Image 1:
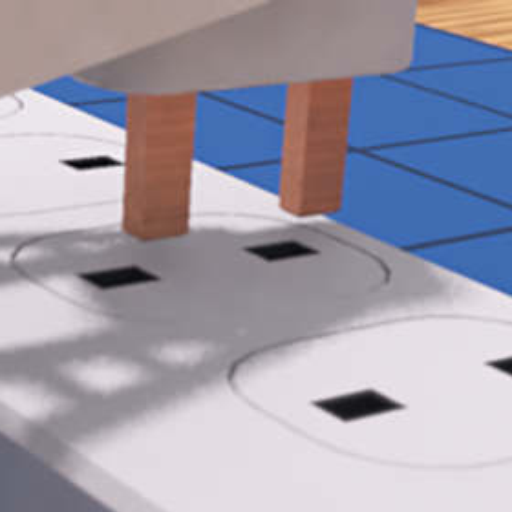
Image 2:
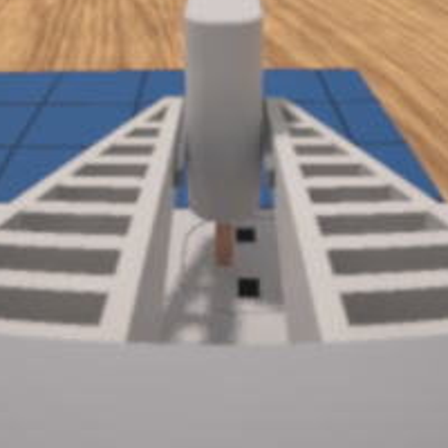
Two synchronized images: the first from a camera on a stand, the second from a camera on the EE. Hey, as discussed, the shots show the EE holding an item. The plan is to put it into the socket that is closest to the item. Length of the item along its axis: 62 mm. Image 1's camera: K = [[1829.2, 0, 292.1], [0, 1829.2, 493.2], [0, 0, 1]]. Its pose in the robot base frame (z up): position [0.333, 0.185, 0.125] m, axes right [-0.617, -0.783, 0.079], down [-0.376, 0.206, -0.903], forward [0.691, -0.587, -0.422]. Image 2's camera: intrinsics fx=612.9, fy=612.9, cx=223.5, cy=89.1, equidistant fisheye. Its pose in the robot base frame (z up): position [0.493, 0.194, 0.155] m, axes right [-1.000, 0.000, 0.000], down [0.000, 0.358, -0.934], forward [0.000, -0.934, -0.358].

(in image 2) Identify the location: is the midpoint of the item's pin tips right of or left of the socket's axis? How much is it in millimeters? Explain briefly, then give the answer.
Tip at [223, 234], socket at [247, 259]
Gap along the axis ≈ 1.9 mm
Pushed straight in, it lands at [223, 240]
Its miss has a component of 23.3 px left
Scale that way ≈ 3.91 px/mm
Offset = 23.3 / 3.91 = 6.0 mm
So: left, 6.0 mm

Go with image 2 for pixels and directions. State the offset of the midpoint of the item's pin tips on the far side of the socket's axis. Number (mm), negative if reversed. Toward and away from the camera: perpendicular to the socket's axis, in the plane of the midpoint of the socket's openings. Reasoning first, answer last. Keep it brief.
Image 2: tip at [223, 234], socket at [247, 259]
Image 1: tip at [234, 223], socket at [203, 263]
Let g be the gap along the axis, d the offset away from image 2's camera, and s the offset to the right in image 2
s ≈ -6.0 mm
In image 2 it looks 6.4 mm out along the axis: 0.8 g + 0.6 d + 0.01 s = 6.4
In image 1 it looks 3.3 mm across the axis (right is positive): 0.81 d + 0.58 s = 3.3
Solving: g = 1.8 mm, d = 8.4 mm
So: 8.4

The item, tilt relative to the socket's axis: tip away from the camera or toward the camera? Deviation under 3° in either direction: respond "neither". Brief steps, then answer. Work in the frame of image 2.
If it were straight, the item would be seen about 55° from end-on
It's seen about 55° from end-on
Its tail end leans 55 - 55 = 0°
So: neither

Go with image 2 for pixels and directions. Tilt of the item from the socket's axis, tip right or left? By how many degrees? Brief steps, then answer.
Tip at [223, 234]
50 mm back along its center line: [223, 50]
If it were straight, that would be at [223, 50]
The difference has a component of 0.0 px left
At about 4.42 px/mm, that's 0.0 / 4.42 = 0.0 mm
Its tail end leans asin(0.0 / 50) = 0° that way
So: 0°

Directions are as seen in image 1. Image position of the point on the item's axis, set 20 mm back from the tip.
[246, 47]

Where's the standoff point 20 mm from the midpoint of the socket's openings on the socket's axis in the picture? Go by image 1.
[214, 82]

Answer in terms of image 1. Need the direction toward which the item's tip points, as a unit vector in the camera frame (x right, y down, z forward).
[-0.08, 0.90, 0.42]

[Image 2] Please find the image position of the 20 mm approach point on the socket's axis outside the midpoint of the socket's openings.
[248, 191]

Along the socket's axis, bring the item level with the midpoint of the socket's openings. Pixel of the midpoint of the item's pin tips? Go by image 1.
[233, 239]
